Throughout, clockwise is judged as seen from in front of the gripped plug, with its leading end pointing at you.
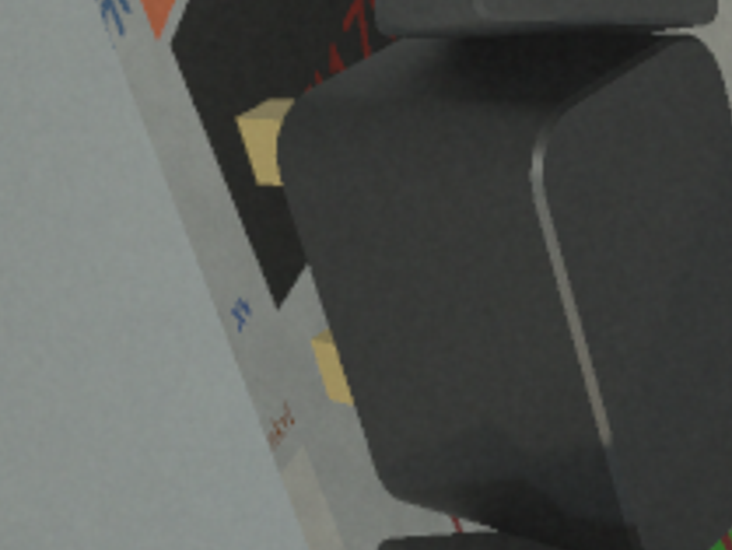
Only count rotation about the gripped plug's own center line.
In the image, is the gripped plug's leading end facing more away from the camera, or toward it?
away

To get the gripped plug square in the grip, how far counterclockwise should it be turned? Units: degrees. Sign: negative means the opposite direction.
24.5

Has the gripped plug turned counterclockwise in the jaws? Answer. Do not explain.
no
